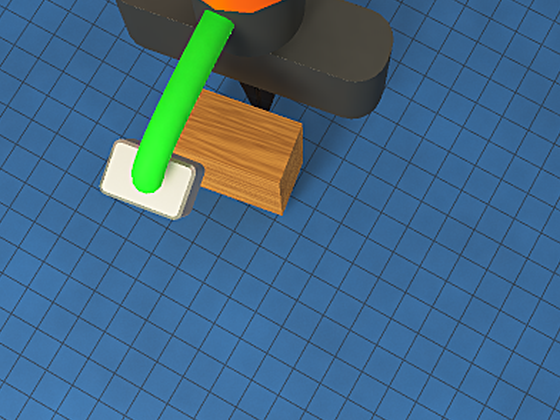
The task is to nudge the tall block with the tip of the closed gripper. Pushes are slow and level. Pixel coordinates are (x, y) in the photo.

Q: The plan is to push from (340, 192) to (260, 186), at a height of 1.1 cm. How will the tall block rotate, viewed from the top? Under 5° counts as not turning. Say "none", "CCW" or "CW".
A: CW
